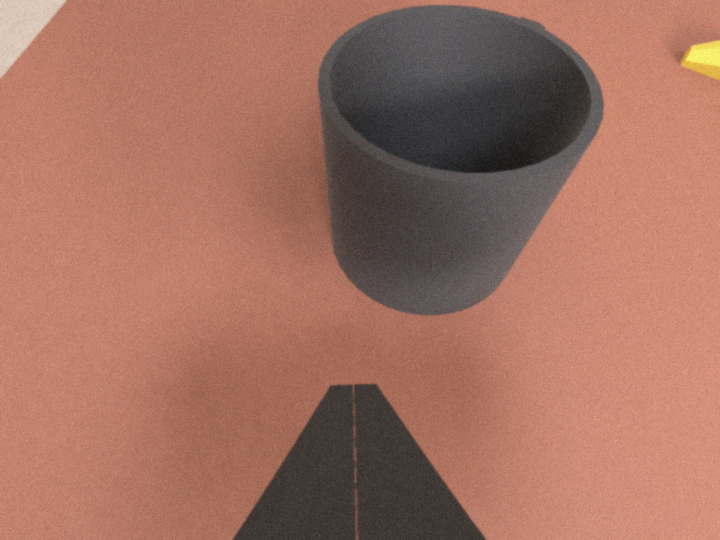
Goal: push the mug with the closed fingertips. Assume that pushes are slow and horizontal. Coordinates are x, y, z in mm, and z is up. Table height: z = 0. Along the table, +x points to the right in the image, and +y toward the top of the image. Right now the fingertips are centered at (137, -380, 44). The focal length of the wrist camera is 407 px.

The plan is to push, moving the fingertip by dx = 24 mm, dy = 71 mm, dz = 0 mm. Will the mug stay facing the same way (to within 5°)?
Yes.
